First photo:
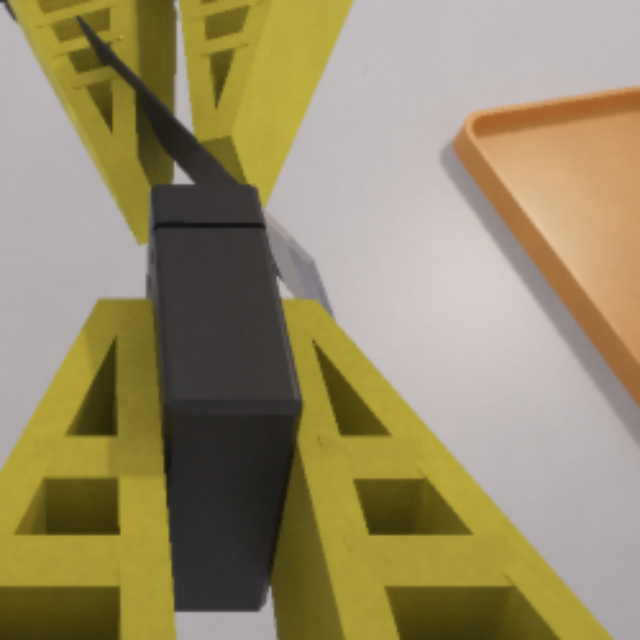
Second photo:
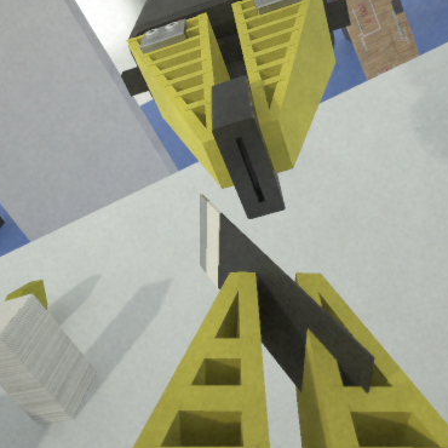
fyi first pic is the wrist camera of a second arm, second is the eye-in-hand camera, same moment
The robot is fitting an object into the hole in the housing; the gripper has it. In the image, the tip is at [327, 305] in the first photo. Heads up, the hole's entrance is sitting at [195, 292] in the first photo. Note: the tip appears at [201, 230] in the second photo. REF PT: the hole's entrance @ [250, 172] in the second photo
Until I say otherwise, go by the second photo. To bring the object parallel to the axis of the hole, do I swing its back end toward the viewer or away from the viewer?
away
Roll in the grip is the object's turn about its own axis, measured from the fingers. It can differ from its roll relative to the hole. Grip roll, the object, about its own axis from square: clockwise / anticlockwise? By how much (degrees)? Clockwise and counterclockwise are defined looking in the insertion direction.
0°
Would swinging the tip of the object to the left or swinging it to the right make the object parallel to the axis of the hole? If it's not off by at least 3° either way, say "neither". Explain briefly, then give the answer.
Tip at [201, 230]
30 mm back along its center line: [269, 306]
If it were straight, that would be at [199, 344]
The difference has a component of 72.2 px to the right
At about 5.32 px/mm, that's 72.2 / 5.32 = 13.6 mm
Its back end leans asin(13.6 / 30) = 27° that way, so its tip points to the left
So: right
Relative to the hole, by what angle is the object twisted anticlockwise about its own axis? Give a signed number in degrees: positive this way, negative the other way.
-23
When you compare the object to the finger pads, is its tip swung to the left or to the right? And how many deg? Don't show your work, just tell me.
left, 29°
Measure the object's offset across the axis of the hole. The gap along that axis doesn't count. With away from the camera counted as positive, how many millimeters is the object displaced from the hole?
12.6 mm
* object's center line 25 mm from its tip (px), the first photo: [203, 172]
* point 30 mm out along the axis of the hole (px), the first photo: [175, 114]
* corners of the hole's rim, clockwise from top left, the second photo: [235, 139], [241, 137], [265, 201], [259, 203]
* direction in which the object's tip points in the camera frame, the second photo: [-0.49, -0.29, 0.82]
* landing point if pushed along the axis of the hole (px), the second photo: [201, 214]
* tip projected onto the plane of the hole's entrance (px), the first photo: [338, 347]
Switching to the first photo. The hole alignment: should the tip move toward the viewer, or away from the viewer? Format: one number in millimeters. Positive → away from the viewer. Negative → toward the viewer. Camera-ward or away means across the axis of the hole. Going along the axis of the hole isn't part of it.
-11.9
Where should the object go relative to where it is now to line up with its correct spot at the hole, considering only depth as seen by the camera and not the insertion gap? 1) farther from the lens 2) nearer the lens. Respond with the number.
2
